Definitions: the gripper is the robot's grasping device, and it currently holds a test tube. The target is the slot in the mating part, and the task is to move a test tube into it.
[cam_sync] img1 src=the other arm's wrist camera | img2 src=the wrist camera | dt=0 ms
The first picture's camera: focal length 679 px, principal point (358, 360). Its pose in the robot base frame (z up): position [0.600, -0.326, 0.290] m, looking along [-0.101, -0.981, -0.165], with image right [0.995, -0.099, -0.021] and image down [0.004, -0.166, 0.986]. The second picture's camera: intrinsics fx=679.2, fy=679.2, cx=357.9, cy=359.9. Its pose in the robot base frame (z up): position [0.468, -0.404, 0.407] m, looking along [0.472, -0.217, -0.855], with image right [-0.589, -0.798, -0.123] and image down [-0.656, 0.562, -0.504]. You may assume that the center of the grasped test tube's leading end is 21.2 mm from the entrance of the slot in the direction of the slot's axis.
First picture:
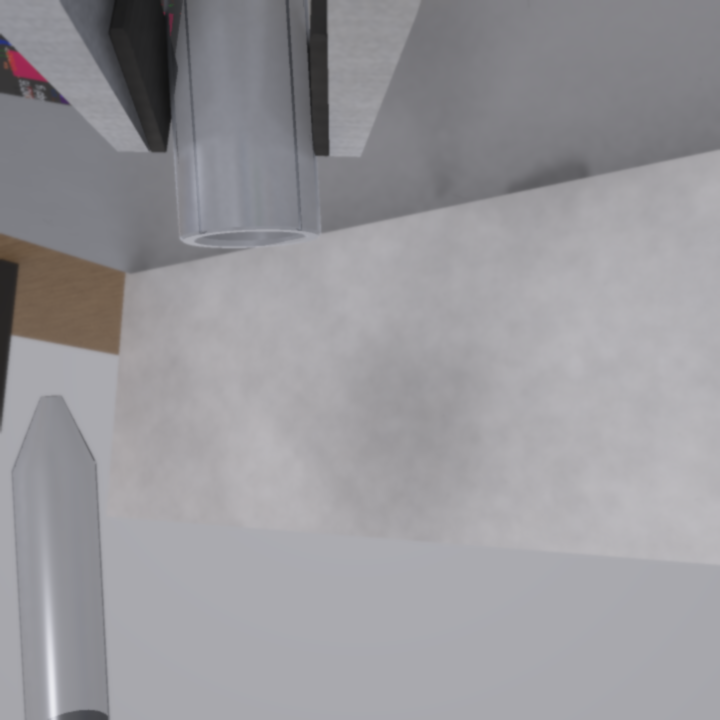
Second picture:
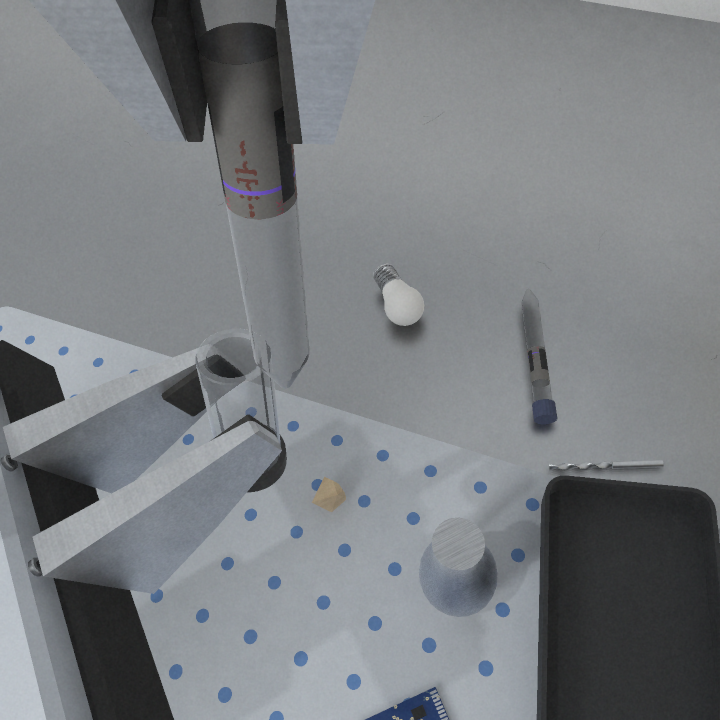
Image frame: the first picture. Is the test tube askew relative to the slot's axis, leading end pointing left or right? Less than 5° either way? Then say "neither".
neither
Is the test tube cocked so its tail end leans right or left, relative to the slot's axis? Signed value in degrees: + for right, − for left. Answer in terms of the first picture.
-1
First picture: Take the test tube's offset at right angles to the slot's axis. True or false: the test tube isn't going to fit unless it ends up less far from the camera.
True
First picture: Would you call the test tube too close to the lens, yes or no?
No
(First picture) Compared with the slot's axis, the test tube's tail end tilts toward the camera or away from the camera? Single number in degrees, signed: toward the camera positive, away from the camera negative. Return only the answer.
2
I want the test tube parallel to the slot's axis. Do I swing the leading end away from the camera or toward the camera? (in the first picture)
toward
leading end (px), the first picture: (51, 396)
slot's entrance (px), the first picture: (251, 239)
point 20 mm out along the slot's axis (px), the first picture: (260, 377)
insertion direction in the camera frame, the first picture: [-0.05, -1.00, -0.05]
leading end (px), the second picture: (285, 383)
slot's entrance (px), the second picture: (233, 354)
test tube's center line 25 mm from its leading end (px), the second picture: (275, 303)
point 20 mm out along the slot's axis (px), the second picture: (224, 301)
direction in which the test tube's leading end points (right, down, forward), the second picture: [0.00, 0.63, 0.78]
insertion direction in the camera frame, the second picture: [-0.03, 0.65, 0.76]
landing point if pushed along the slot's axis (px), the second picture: (290, 437)
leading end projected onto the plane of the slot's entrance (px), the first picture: (39, 252)
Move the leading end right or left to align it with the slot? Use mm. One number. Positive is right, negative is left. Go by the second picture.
-11.5
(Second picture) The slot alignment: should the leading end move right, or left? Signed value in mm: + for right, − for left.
-11.5
